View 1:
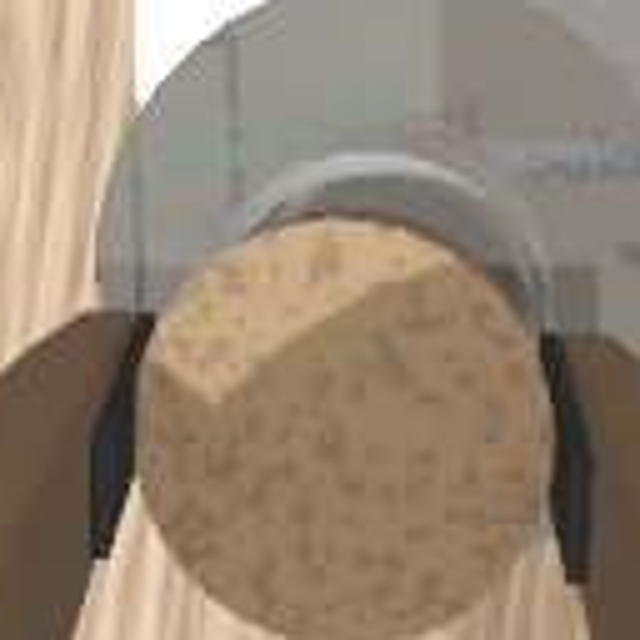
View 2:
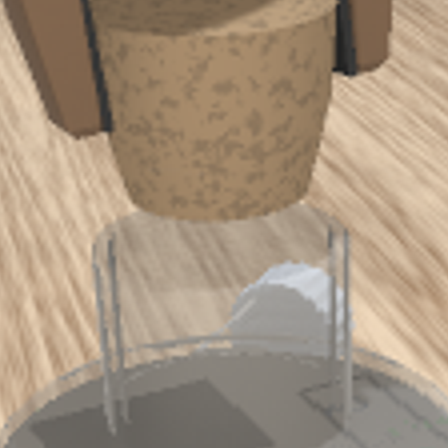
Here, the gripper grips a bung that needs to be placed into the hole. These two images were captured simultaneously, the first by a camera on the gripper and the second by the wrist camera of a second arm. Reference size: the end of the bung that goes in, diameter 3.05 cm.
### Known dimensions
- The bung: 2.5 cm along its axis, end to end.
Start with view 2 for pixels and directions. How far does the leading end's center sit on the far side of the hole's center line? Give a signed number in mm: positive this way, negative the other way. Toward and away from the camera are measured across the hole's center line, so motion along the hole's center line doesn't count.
0.0

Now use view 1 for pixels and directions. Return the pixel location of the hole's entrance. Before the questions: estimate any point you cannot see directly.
[371, 338]

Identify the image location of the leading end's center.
[365, 357]

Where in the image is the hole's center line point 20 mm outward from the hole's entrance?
[354, 392]

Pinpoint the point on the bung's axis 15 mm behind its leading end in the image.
[350, 400]

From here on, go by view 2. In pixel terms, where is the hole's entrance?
[221, 241]

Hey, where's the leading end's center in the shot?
[218, 187]

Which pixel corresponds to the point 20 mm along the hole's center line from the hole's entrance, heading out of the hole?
[213, 98]

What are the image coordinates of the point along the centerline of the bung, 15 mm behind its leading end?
[212, 77]

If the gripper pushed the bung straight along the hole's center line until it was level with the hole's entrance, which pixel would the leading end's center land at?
[221, 241]

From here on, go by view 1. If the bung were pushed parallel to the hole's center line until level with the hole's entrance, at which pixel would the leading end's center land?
[371, 338]

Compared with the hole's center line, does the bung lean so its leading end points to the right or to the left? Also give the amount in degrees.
0 degrees

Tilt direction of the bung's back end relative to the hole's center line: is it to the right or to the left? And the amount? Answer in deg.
0 degrees
